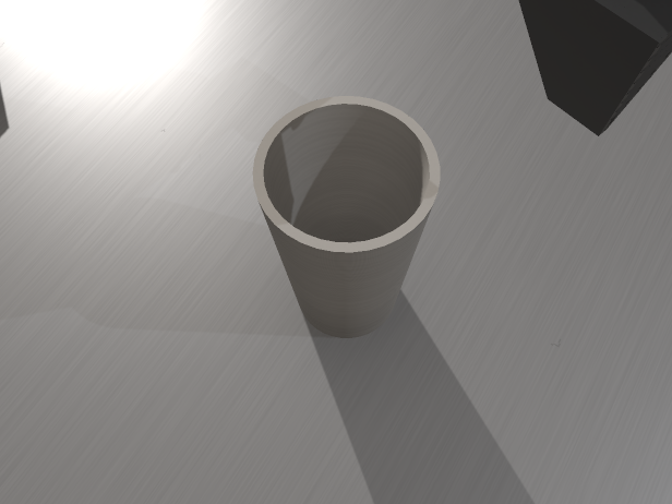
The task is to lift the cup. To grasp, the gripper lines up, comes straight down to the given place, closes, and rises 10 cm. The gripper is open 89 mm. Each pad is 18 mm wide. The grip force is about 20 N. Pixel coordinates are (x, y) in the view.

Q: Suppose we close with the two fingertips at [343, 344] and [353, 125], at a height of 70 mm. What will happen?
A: It's held firmly, and lifts cleanly.
